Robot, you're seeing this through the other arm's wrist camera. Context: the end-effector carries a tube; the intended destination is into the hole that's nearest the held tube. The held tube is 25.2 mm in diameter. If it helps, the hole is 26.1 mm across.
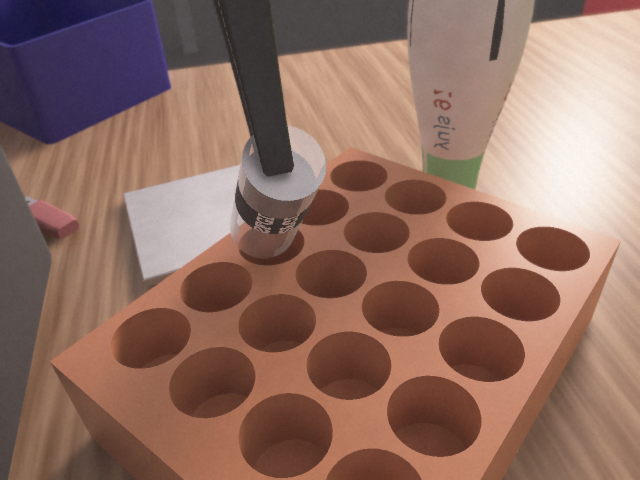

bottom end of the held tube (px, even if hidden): [262, 228]
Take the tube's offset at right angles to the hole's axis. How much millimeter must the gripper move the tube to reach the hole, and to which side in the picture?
2.6 mm to the right
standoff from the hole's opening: 6.4 mm
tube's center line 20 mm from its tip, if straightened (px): [256, 184]
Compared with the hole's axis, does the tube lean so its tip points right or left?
left
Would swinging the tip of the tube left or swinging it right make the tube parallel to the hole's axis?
right
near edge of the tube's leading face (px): [262, 255]
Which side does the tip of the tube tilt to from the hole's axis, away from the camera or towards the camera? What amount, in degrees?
33° away
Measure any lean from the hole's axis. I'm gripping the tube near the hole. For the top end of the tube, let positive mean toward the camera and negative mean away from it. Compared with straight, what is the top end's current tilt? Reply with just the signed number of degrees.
33
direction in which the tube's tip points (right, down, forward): [-0.21, 0.34, 0.92]
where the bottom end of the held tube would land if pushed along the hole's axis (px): [264, 241]
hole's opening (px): [271, 243]
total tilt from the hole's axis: 34°
